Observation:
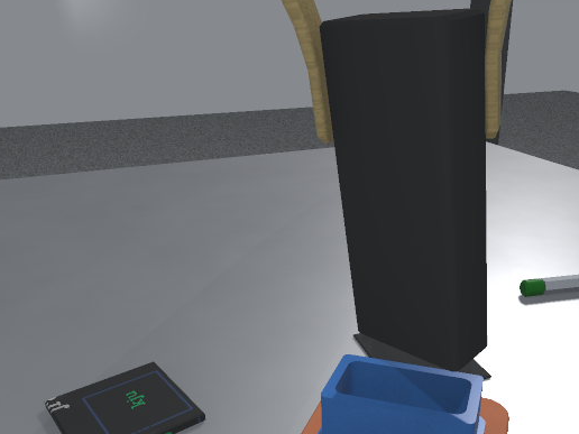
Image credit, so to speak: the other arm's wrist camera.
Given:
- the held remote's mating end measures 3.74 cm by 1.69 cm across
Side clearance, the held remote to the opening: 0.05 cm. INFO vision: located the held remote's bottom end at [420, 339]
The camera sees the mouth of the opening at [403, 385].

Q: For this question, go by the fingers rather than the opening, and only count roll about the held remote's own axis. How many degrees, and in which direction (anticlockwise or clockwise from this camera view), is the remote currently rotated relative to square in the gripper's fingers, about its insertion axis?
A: 27°, clockwise

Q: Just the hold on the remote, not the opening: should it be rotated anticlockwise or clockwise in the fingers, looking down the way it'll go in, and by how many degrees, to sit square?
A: Anticlockwise, 27°
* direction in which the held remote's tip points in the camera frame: [0.10, 0.88, 0.46]

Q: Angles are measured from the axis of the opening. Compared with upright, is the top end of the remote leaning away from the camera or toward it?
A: toward

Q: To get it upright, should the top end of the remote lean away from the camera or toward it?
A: away
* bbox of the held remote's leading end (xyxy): [359, 311, 485, 373]

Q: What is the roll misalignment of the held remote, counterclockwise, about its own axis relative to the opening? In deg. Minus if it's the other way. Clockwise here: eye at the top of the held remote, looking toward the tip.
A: -27
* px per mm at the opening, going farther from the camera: 2.0
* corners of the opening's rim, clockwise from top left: [350, 359], [472, 380], [465, 416], [332, 391]
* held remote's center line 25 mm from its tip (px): [414, 263]

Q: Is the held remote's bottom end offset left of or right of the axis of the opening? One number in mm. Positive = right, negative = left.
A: 4.1

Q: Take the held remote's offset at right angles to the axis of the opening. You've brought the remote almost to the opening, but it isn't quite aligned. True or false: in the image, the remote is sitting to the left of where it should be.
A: False
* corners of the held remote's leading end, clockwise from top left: [359, 332], [391, 311], [485, 347], [455, 373]

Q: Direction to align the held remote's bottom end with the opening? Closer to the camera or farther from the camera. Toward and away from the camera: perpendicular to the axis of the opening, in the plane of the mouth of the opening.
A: closer

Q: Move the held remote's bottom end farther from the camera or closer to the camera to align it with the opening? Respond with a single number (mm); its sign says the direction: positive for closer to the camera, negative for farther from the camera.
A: 5.8
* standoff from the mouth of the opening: 12.6 mm
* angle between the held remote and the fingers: 0°

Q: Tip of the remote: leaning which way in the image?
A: Right
